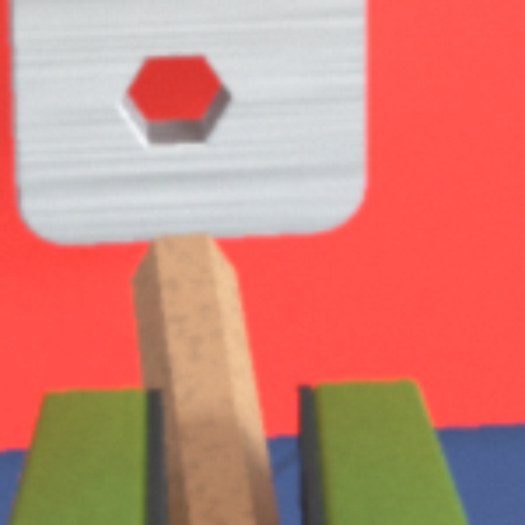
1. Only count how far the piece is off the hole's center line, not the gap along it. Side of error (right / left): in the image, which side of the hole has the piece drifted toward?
Left
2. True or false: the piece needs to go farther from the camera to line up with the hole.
False
